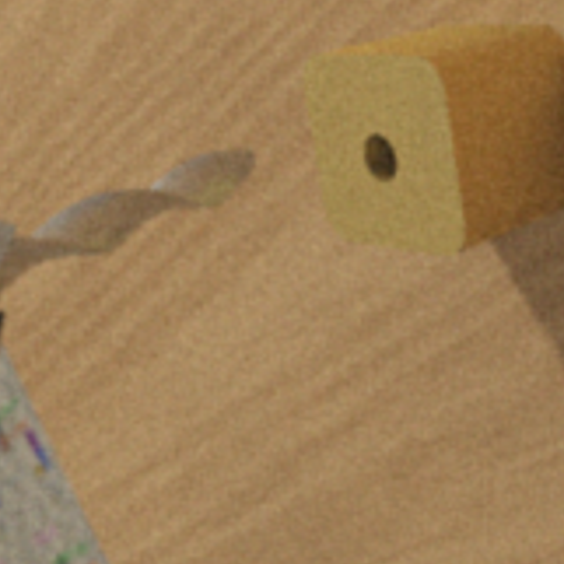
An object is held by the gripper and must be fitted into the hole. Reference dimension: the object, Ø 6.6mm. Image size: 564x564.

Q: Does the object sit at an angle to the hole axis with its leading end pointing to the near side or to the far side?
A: Far side
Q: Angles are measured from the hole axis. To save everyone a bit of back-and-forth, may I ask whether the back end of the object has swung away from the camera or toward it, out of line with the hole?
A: Toward
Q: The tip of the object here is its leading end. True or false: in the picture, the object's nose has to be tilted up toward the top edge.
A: False
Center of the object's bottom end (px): (242, 167)
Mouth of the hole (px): (380, 158)
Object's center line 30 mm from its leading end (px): (42, 248)
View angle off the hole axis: 52°
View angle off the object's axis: 46°
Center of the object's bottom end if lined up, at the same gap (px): (251, 199)
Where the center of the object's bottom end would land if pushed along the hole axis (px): (372, 129)
